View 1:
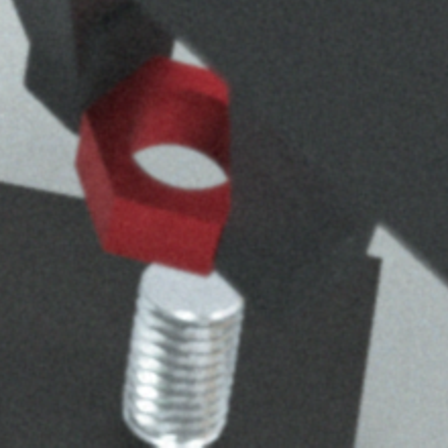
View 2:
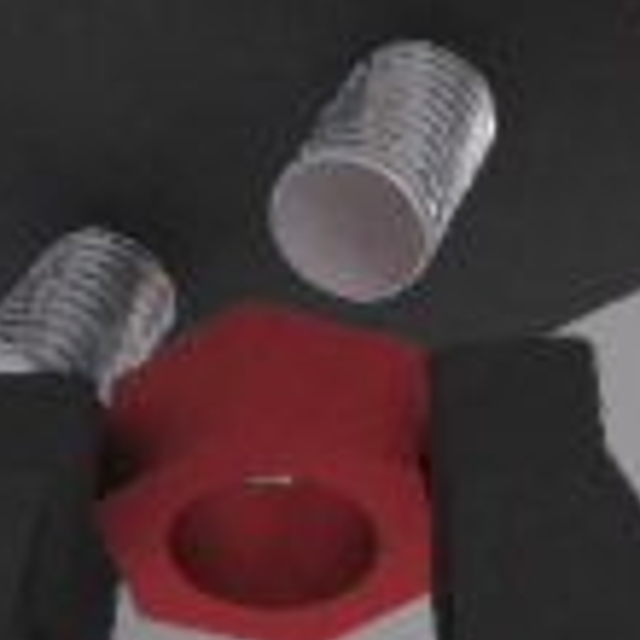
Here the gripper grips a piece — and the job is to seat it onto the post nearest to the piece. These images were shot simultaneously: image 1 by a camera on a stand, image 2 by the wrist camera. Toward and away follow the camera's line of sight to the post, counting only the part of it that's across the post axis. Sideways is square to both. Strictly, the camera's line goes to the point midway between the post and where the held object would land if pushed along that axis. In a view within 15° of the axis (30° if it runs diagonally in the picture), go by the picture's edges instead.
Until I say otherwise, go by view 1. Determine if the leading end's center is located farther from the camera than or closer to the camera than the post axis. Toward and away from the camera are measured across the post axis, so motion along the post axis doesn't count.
closer
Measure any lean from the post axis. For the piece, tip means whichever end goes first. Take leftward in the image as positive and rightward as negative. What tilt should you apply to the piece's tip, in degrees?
-4°
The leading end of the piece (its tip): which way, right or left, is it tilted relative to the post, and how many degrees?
Left, 4°
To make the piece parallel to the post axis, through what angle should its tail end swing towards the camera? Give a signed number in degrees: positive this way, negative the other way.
-20
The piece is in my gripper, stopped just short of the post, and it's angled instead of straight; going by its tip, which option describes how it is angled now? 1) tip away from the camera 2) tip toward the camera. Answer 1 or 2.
1
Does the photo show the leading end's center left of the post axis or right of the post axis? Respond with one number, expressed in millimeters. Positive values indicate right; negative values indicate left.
-3.0
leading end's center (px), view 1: [173, 193]
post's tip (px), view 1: [193, 284]
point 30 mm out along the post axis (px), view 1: [235, 7]
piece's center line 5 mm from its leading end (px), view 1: [181, 161]
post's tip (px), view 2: [348, 230]
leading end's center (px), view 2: [281, 417]
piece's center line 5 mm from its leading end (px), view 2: [277, 491]
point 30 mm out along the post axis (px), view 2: [141, 564]
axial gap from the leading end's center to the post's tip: 12.1 mm
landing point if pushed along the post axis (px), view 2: [350, 298]
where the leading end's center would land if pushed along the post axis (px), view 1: [157, 302]
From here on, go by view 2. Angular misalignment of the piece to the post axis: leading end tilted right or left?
left
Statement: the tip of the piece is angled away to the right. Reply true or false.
false
